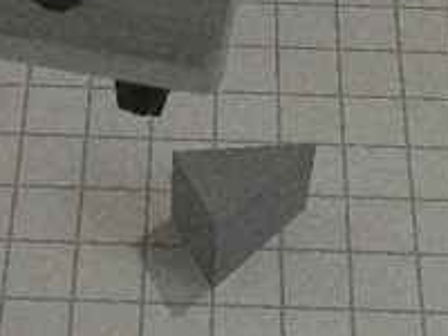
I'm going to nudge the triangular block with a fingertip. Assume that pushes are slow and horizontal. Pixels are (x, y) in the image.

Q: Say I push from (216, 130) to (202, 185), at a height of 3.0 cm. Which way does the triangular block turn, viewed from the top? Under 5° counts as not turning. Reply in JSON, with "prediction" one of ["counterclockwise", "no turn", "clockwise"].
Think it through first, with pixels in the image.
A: In the image, it goes mostly down.
The center of mass is at (232, 206). Projected to the push's height, it's at (234, 195).
The push's line passes left of the center of mass.
Pushing down, left of the center of mass, turns it counterclockwise.
Answer: {"prediction": "counterclockwise"}
